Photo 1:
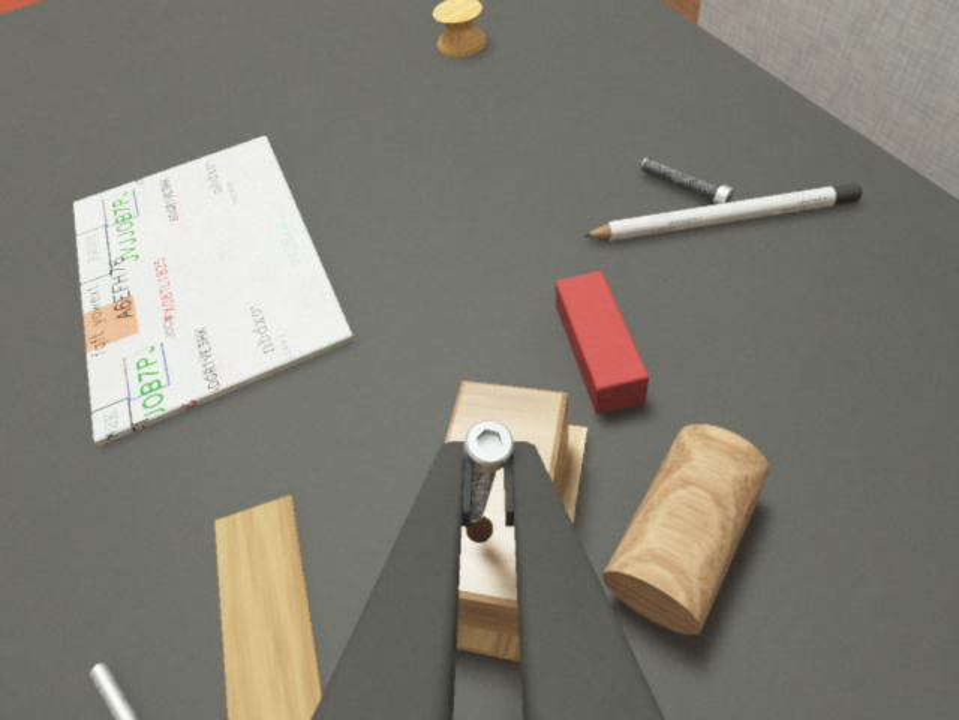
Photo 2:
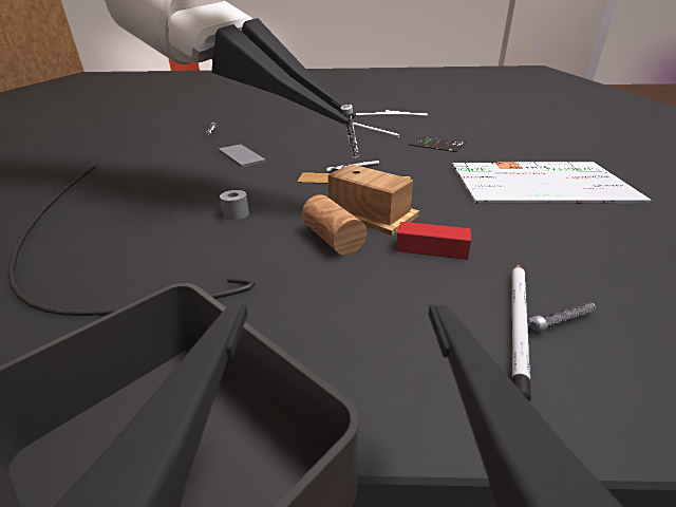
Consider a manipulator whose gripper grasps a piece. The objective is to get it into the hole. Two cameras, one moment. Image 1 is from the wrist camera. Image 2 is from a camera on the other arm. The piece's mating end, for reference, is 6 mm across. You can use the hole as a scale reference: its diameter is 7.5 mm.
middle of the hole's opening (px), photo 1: [479, 529]
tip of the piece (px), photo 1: [472, 510]
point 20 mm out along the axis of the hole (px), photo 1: [469, 496]
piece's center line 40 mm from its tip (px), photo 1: [488, 445]
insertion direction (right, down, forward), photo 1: [0.11, 0.60, 0.80]
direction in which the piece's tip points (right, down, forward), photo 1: [-0.10, 0.51, 0.85]
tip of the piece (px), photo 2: [355, 156]
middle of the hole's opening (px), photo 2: [356, 172]
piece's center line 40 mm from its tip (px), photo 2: [346, 109]
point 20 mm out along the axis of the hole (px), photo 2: [356, 149]
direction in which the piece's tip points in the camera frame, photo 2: [0.20, 0.75, 0.63]
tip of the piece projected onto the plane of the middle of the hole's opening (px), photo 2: [355, 172]
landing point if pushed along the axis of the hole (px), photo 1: [479, 532]

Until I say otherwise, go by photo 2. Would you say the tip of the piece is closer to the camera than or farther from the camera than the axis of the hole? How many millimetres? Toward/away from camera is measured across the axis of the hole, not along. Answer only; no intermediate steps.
farther, 0.4 mm

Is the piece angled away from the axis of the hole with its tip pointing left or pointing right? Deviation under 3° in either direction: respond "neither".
right

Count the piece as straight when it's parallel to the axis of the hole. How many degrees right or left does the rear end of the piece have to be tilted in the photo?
10° right.

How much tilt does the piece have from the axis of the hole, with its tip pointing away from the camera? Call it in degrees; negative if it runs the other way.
8

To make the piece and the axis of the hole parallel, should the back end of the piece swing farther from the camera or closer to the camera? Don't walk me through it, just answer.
farther
